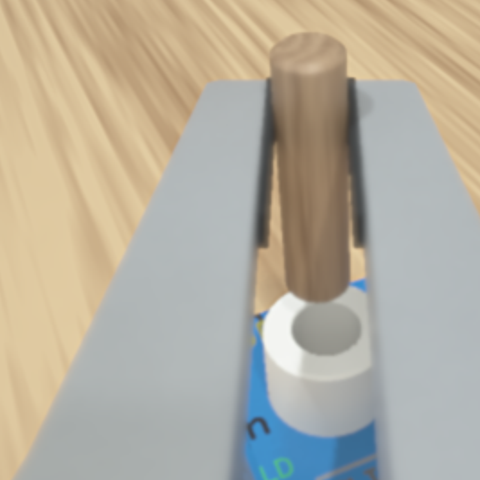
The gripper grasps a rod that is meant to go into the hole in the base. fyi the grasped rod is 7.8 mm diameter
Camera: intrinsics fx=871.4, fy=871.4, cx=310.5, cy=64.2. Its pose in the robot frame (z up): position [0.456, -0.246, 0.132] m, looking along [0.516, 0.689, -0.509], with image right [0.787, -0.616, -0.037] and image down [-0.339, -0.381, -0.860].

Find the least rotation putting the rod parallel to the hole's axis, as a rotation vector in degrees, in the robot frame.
[0, 0, 0]
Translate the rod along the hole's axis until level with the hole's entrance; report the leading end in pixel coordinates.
(319, 307)
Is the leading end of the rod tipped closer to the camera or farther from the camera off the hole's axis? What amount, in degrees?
0°
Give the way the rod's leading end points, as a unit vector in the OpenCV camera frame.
[0.04, 0.86, 0.52]
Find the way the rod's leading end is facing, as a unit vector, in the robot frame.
[0.00, 0.01, -1.00]
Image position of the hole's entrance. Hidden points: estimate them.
(326, 326)
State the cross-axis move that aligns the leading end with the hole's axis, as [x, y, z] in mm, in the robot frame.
[-1.2, -2.9, 0.0]
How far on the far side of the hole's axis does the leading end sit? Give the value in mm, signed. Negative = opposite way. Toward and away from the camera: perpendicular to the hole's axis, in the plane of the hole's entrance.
+3
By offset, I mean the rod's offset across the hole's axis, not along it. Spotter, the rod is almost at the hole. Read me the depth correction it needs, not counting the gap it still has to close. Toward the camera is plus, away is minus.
+3 mm
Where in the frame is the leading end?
(318, 282)
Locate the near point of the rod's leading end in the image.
(318, 303)
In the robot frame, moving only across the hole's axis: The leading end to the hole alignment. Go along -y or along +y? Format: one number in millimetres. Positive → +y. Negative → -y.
-3
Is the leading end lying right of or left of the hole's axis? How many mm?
Left, 1 mm
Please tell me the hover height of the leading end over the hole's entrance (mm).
4 mm
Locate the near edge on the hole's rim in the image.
(327, 354)
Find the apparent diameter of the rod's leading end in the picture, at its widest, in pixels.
54 px
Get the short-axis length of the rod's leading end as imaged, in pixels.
39 px
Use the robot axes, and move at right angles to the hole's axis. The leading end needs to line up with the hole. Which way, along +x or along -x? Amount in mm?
-x, 1 mm
